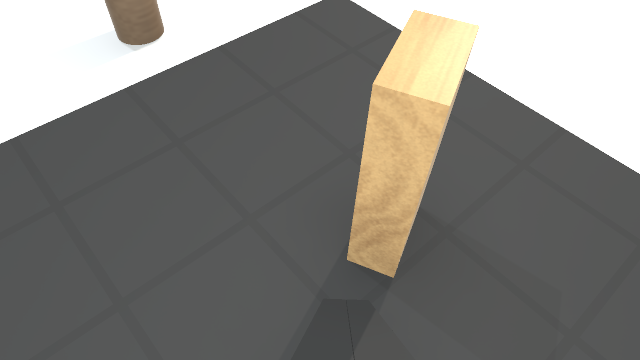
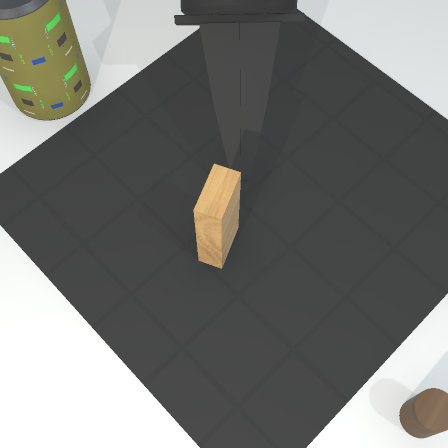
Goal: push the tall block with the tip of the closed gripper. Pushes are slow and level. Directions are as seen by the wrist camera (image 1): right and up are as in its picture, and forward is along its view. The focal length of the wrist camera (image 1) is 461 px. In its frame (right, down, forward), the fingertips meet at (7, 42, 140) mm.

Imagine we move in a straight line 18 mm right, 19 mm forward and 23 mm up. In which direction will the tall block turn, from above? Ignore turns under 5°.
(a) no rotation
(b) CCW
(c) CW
b

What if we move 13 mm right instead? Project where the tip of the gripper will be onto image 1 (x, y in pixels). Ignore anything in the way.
(388, 319)
